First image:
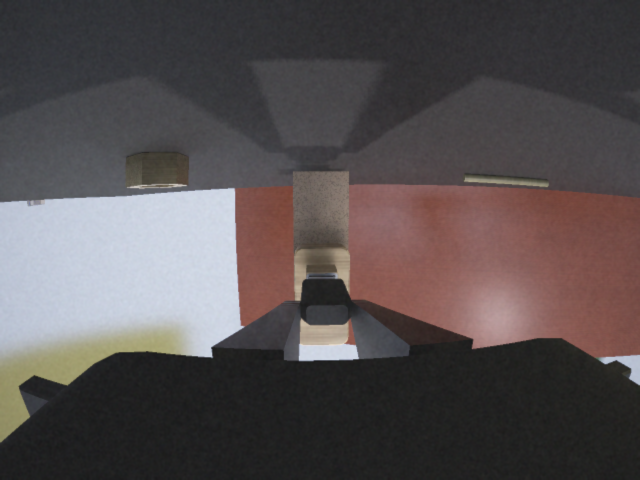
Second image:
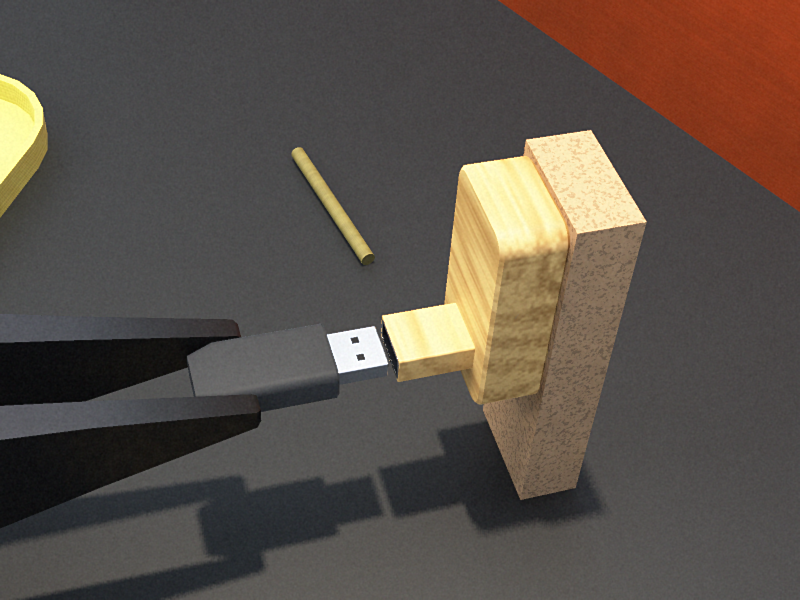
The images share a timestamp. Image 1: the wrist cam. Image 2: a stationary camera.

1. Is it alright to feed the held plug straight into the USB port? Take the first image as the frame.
Yes. It's lined up and straight, so push it straight in.
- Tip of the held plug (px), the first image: (322, 281)
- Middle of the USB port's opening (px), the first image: (322, 280)
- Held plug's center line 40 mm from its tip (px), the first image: (326, 311)
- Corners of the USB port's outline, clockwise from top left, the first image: (308, 275), (335, 275), (335, 285), (308, 285)
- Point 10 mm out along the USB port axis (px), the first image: (322, 286)
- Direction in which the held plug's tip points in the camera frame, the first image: [-0.03, -0.12, 0.99]
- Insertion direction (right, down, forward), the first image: [-0.03, -0.12, 0.99]
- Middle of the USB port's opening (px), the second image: (390, 348)
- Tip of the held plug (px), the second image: (381, 350)
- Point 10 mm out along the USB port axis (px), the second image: (348, 356)
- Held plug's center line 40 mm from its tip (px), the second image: (209, 382)
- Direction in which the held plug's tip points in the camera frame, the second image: [0.96, -0.17, 0.23]
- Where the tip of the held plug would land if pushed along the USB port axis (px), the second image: (390, 349)
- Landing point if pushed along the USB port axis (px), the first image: (321, 280)

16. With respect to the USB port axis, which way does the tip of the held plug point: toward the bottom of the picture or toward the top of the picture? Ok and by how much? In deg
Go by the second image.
0°

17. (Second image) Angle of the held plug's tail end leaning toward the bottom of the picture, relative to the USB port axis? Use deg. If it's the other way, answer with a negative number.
0
